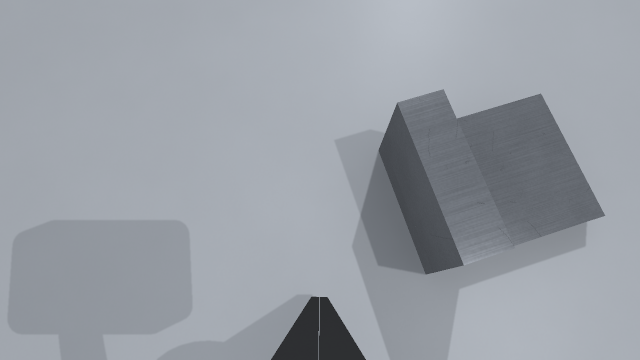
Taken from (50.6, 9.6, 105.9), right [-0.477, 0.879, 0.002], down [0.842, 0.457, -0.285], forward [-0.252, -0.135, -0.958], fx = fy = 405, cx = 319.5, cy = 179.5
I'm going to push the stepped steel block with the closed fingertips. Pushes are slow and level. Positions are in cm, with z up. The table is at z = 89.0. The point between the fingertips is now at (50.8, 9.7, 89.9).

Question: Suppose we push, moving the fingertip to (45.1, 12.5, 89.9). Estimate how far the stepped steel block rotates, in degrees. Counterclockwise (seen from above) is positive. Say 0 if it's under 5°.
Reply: 18
